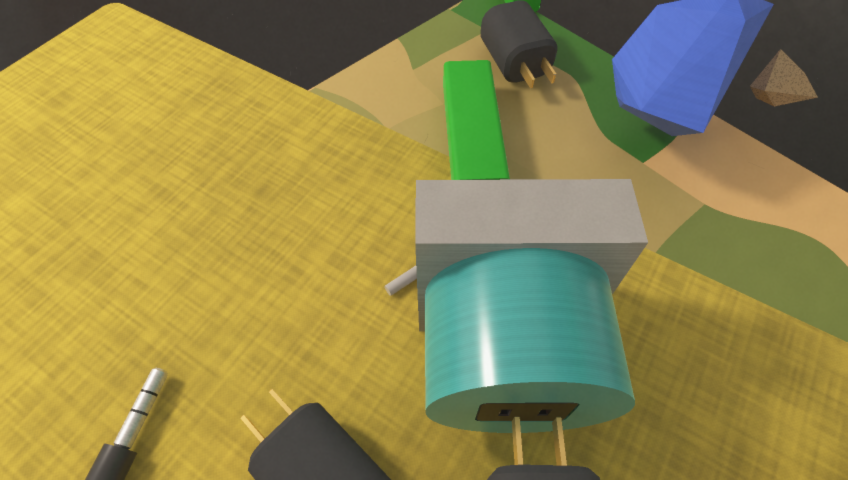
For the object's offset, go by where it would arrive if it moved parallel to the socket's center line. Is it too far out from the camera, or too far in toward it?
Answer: Too far in toward the camera, 5 mm.
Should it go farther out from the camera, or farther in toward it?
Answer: Farther out from the camera, 5 mm.
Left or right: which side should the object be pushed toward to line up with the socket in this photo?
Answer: left
